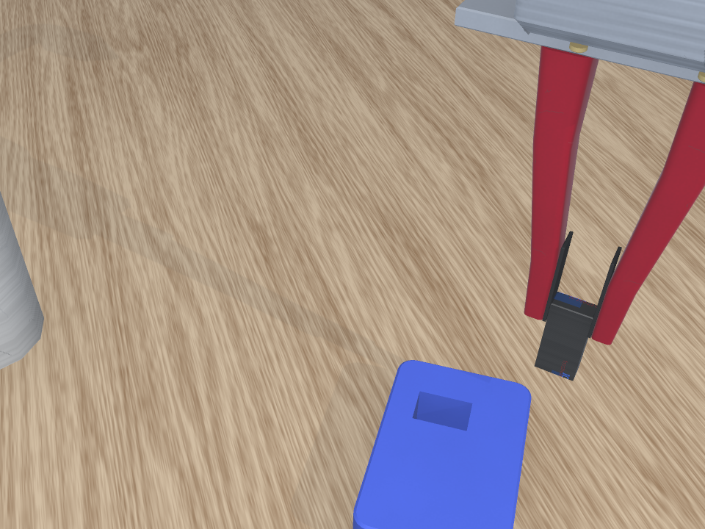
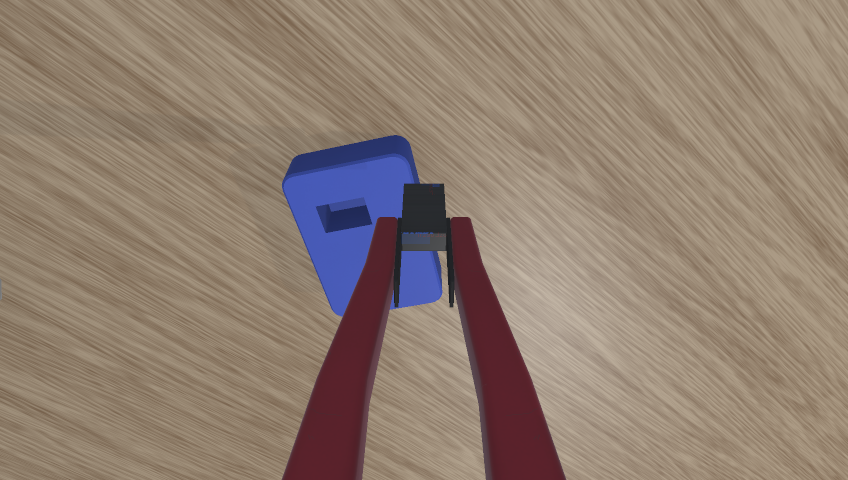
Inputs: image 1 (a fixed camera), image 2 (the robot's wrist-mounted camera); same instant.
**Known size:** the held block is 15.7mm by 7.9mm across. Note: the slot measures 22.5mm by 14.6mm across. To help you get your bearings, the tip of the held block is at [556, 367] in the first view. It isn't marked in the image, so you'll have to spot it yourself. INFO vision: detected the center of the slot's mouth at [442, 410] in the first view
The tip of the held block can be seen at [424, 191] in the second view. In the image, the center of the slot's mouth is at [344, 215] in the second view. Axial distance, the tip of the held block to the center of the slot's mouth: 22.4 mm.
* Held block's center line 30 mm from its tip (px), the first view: [571, 314]
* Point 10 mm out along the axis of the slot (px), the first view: [445, 395]
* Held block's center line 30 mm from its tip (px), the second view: [424, 233]
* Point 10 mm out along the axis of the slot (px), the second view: [341, 227]
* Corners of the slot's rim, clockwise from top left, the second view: [315, 206], [363, 197], [372, 224], [325, 233]
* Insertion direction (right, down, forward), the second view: [0.00, -0.56, 0.83]
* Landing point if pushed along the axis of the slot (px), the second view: [424, 166]
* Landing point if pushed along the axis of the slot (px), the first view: [545, 402]
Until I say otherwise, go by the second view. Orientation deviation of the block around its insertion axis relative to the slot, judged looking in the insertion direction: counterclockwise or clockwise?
clockwise
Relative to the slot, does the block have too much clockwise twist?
Yes.
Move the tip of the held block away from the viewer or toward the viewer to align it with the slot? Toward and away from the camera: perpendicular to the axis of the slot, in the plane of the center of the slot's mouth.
Away
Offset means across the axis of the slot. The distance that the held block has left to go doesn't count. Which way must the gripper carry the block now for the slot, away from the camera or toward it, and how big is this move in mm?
Away from the camera, 30 mm.
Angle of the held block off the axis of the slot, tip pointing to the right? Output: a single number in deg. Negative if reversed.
0
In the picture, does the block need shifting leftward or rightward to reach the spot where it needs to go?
It needs shifting leftward.
